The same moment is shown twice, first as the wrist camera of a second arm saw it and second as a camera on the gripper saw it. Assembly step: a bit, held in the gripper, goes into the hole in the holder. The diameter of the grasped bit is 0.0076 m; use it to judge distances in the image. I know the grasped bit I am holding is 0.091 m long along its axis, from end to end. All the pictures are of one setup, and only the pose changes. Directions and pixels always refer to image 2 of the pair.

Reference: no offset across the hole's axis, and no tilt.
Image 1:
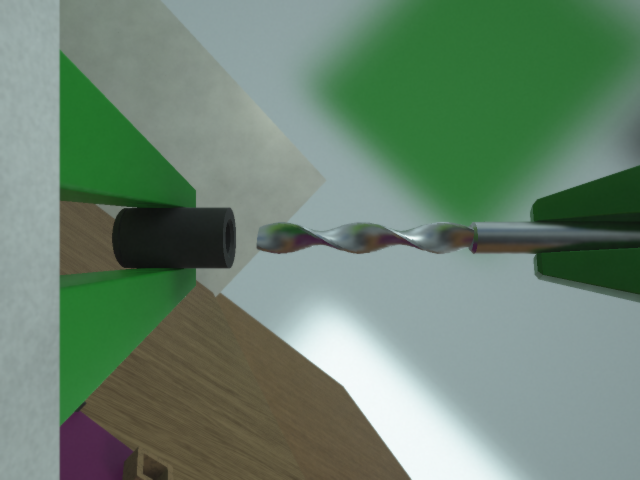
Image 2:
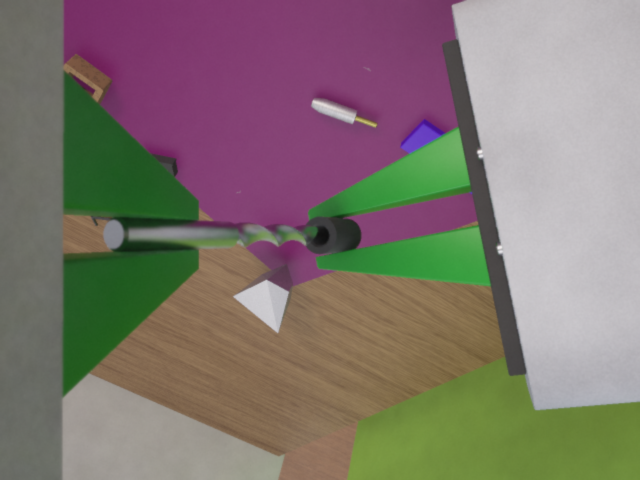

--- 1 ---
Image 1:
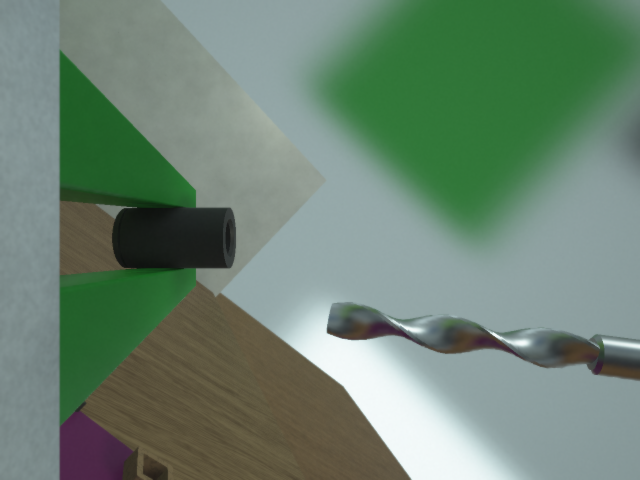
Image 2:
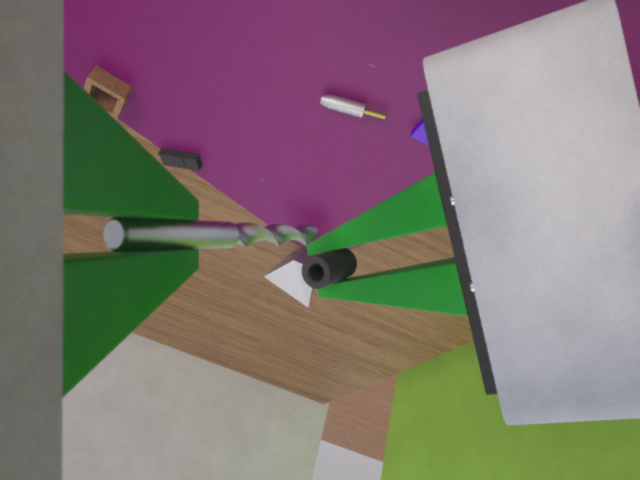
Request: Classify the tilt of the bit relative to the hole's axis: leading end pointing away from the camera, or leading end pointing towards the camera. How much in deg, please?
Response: 7° away
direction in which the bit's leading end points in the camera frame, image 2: [0.45, 0.00, 0.89]

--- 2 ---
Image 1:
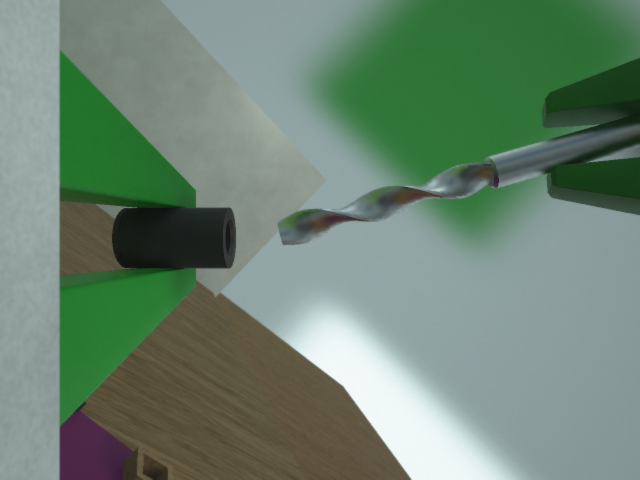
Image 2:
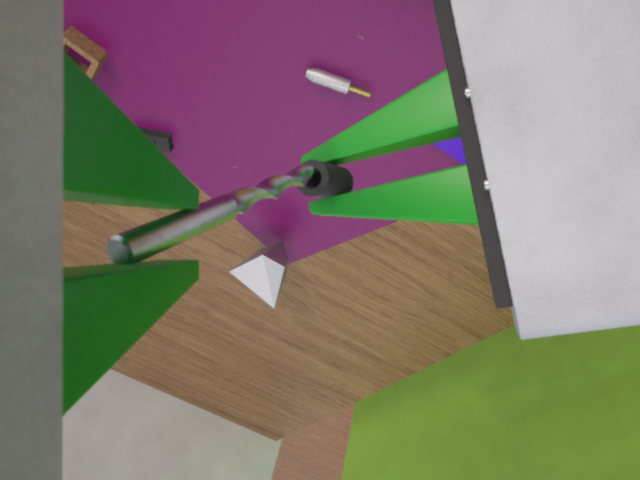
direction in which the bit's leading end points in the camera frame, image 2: [0.44, -0.29, 0.85]

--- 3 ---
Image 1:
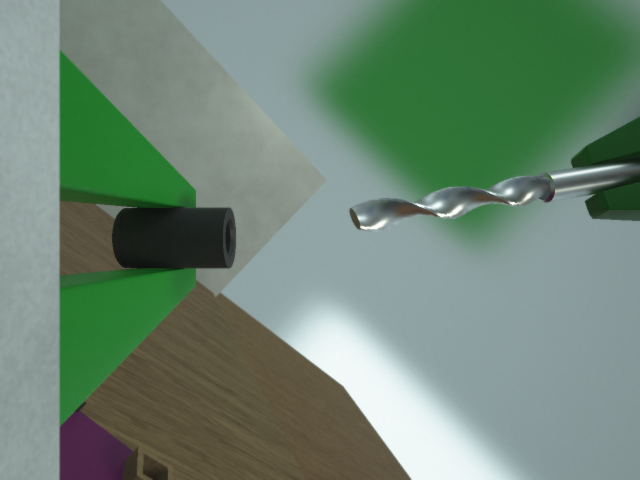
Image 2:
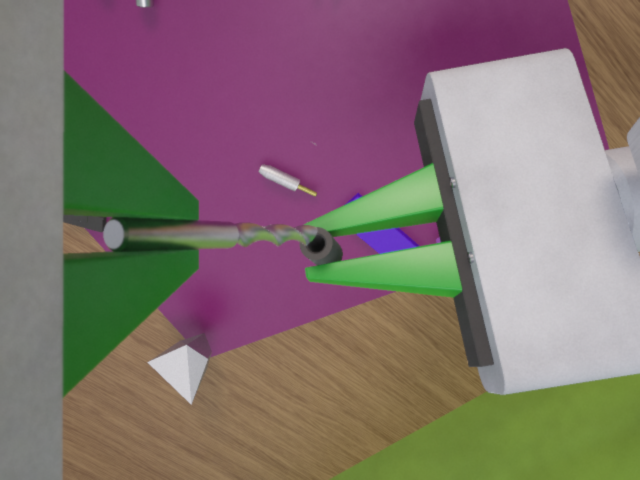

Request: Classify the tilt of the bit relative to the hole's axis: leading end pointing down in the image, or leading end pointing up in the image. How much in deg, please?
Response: 12° up
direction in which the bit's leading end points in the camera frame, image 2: [0.45, 0.00, 0.89]

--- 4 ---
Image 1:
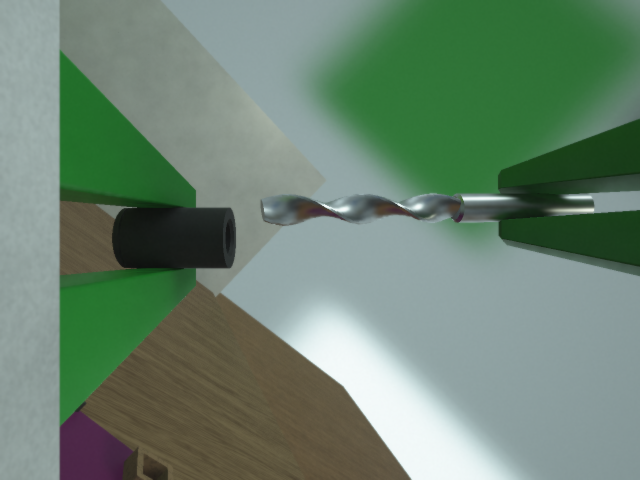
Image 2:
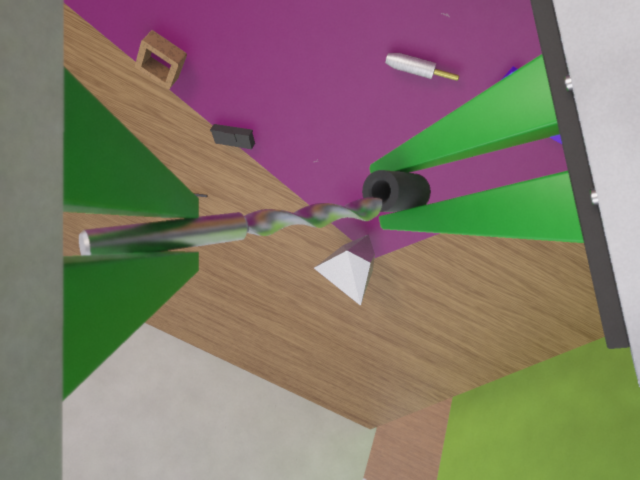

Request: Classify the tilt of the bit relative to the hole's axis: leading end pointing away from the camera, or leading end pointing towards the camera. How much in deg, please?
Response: 16° towards
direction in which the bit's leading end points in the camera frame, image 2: [0.80, -0.13, 0.58]
